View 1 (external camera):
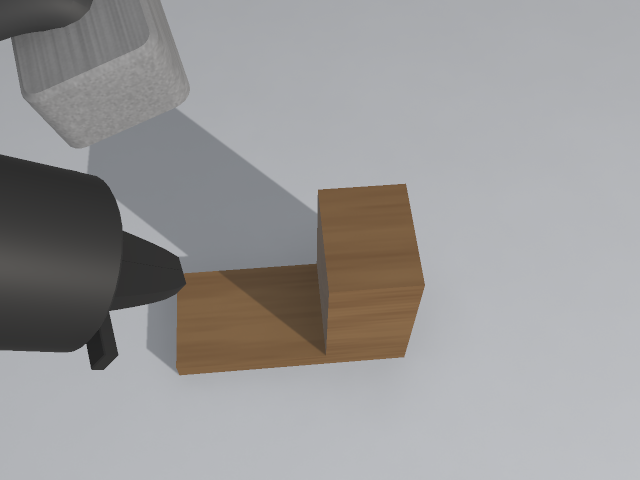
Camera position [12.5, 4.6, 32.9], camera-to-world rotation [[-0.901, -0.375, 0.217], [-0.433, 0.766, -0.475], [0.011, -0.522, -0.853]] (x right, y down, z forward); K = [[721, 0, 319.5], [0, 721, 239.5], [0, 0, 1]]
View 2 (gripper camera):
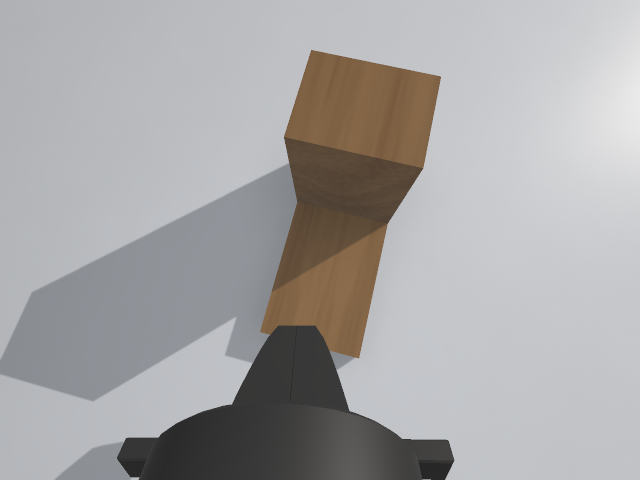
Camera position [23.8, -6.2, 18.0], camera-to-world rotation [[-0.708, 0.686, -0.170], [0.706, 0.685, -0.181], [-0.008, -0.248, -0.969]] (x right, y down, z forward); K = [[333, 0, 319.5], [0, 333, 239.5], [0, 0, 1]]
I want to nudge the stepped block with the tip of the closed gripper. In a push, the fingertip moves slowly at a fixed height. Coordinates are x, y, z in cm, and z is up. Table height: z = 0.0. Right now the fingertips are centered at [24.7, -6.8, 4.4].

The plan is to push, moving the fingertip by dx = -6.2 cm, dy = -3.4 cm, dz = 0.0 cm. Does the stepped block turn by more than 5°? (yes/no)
no

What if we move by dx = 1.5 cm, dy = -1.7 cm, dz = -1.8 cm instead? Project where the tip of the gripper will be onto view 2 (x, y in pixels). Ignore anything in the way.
[250, 326]
